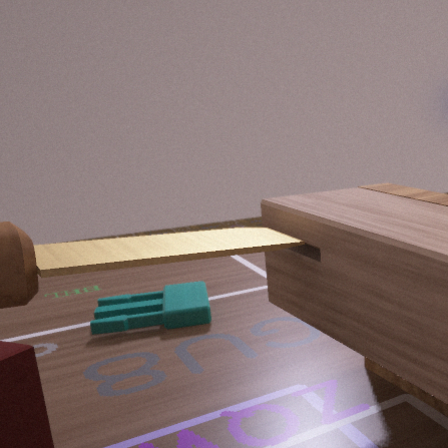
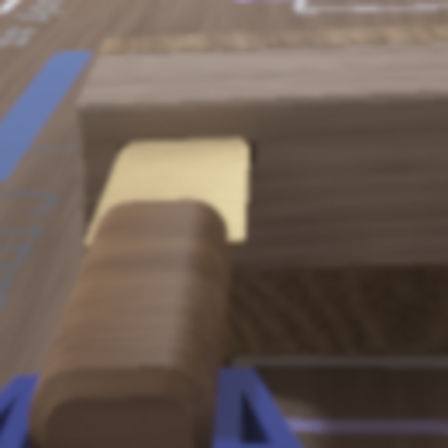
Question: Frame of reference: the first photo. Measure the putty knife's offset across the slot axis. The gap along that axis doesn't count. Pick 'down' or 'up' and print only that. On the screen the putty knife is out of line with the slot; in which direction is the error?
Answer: up
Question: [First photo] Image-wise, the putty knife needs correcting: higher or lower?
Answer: Lower
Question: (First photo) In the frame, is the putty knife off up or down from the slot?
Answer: up
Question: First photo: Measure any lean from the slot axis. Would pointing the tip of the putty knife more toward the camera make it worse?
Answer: No
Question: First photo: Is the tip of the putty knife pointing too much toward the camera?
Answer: No
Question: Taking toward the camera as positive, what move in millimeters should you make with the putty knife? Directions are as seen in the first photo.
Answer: -1.1 mm
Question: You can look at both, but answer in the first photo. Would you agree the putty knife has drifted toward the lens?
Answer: Yes
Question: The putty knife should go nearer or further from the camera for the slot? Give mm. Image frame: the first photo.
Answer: Further, 1.1 mm.
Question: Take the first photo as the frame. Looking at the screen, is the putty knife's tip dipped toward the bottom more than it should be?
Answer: Yes
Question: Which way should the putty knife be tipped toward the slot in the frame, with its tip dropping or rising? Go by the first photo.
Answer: rising
